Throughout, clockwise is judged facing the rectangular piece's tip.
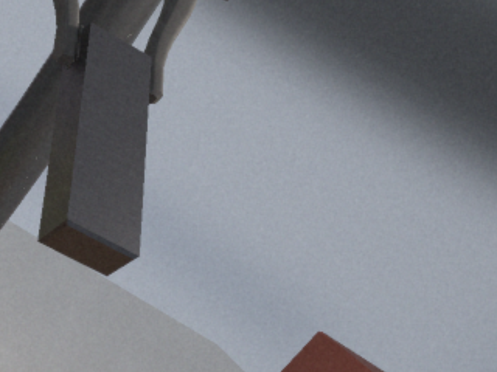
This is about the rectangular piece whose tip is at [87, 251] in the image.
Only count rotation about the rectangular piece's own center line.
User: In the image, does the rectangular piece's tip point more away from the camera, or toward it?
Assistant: toward

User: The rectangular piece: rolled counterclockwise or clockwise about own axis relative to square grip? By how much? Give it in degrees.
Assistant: clockwise, 5°
